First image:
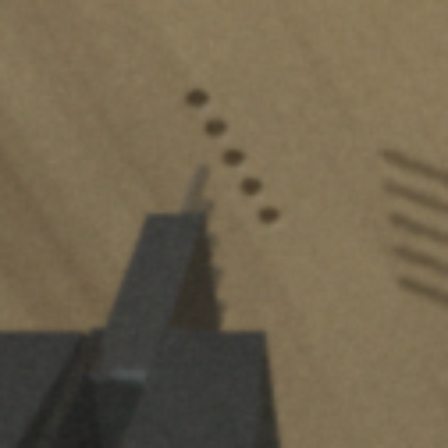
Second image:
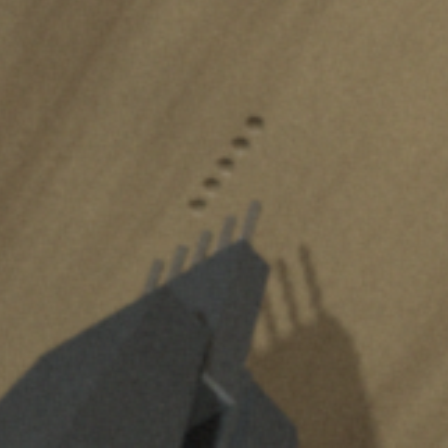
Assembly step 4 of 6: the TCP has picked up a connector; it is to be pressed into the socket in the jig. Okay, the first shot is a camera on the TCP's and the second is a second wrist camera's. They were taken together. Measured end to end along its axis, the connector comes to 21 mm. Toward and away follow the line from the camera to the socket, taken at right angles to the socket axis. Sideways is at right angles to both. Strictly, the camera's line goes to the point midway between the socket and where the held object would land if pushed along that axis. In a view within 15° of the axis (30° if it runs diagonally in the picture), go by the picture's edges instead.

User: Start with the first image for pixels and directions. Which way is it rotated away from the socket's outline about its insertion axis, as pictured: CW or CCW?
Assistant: CW
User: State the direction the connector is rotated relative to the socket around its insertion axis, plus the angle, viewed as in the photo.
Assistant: clockwise, 22°
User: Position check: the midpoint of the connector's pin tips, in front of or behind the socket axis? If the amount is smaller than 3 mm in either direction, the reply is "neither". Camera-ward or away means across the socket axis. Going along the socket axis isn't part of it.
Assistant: neither
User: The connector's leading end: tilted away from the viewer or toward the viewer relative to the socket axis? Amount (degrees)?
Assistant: away, 3°
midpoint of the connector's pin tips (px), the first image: [211, 238]
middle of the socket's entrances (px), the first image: [234, 159]
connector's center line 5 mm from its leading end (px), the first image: [194, 290]
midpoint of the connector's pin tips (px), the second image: [206, 234]
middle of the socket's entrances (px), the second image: [225, 166]
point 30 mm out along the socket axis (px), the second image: [112, 429]
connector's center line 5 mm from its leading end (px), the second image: [193, 277]
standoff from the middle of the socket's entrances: 8 mm
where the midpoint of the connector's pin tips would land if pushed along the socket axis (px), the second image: [233, 170]
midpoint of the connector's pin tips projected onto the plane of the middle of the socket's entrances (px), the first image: [244, 155]
